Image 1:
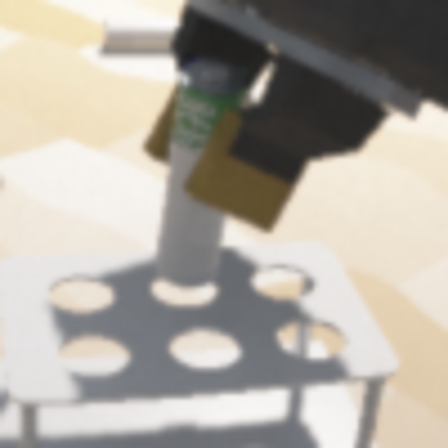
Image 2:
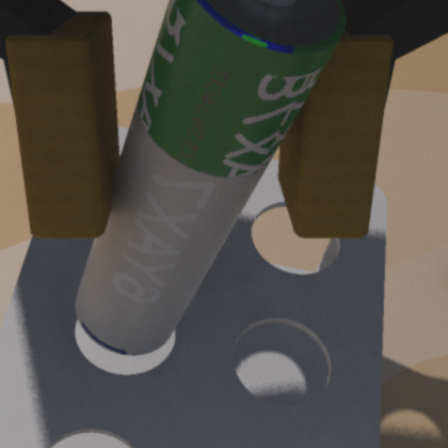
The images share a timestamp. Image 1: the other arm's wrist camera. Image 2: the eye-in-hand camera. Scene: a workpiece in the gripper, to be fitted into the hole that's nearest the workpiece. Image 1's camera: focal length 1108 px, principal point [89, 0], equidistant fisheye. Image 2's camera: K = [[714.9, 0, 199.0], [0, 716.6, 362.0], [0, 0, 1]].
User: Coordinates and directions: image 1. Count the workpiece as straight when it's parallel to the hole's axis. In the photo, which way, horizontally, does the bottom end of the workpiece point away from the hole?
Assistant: Left

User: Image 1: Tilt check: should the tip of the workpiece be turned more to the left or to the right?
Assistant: right

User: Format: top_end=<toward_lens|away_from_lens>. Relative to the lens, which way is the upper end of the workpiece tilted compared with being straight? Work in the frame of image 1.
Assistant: top_end=toward_lens

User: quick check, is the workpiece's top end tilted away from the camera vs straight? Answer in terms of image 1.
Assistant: no
